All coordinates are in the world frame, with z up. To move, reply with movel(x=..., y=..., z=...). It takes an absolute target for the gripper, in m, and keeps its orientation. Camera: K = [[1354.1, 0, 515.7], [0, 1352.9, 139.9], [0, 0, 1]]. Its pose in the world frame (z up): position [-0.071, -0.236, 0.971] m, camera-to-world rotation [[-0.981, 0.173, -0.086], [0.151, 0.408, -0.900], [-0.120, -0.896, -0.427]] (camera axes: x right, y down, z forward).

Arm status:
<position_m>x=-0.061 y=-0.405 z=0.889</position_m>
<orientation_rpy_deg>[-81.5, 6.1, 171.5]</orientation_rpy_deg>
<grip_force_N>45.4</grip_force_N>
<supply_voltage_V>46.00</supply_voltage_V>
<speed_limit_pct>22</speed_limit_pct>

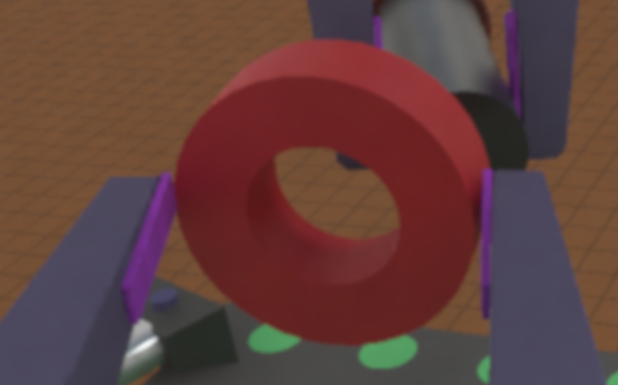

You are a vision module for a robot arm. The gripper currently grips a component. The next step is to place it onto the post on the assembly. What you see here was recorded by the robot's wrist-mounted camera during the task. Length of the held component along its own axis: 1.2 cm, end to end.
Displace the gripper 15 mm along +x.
movel(x=-0.046, y=-0.405, z=0.889)

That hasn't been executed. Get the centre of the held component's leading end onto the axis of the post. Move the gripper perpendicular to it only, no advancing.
movel(x=-0.078, y=-0.405, z=0.886)
